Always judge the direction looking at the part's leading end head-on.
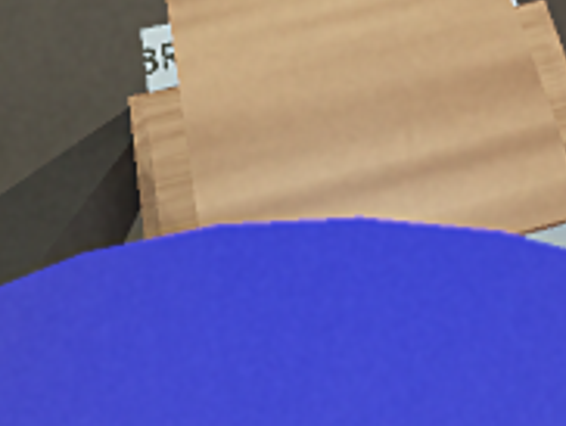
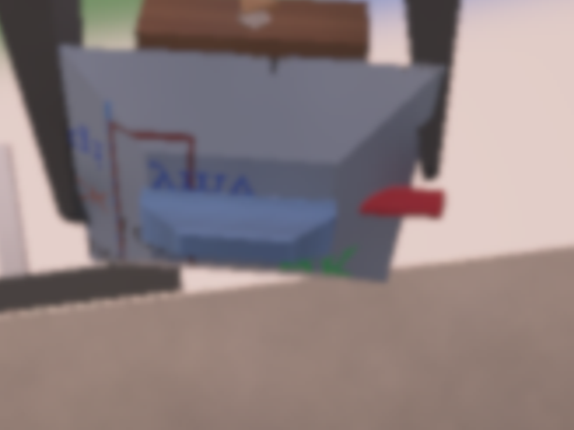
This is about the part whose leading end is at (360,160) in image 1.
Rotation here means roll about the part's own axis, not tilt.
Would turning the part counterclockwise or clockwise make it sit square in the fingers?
counterclockwise
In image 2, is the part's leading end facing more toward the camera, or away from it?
toward
